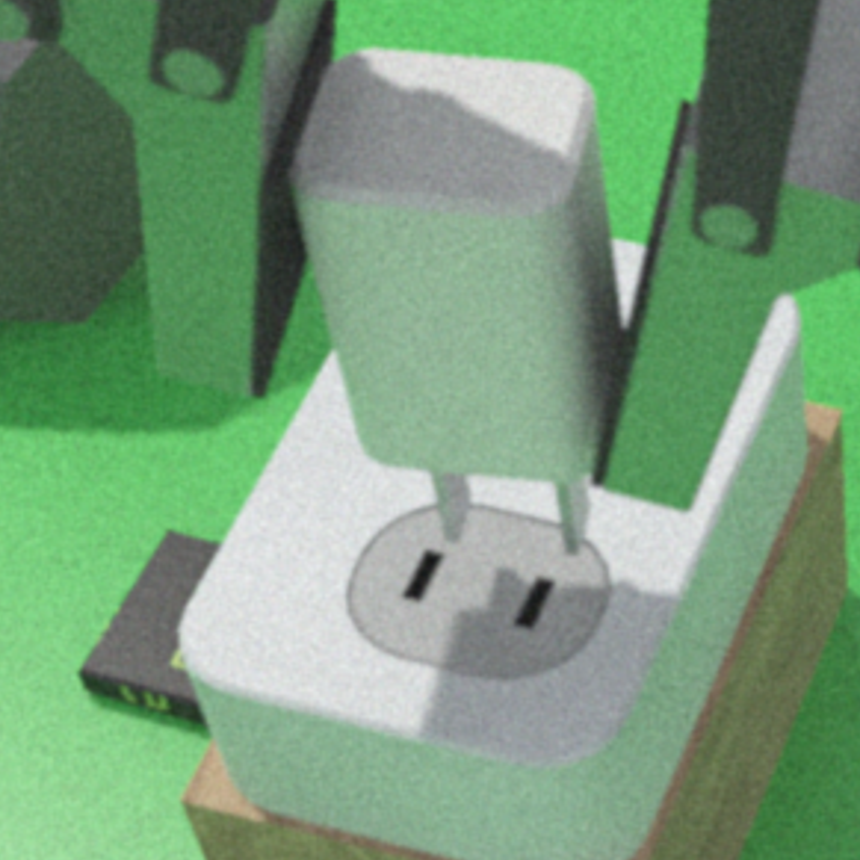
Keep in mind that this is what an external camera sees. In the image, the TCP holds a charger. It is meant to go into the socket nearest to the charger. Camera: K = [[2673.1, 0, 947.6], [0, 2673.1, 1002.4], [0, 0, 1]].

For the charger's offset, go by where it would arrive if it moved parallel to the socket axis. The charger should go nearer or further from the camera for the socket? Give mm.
Nearer, 1 mm.
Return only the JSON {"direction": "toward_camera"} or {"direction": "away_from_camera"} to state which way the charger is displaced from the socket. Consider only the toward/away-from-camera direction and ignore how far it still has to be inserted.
{"direction": "away_from_camera"}
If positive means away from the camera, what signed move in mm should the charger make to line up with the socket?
-1 mm
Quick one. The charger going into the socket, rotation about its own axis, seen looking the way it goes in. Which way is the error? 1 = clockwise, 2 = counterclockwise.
2
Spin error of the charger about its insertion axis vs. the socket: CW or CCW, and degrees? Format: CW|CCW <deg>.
CCW 10
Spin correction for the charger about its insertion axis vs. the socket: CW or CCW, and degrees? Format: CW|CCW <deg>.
CW 10
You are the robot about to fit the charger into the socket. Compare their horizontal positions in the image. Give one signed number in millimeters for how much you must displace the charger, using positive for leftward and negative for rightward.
+5 mm
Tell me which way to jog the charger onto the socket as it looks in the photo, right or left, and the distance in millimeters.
Left, 5 millimeters
